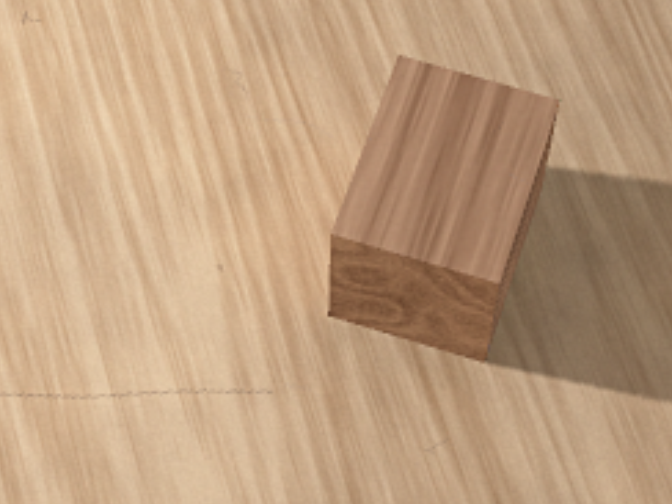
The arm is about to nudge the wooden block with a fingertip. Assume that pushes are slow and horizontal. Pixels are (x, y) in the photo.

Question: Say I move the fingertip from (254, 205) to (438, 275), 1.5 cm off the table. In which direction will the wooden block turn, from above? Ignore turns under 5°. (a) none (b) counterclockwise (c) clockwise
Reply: b
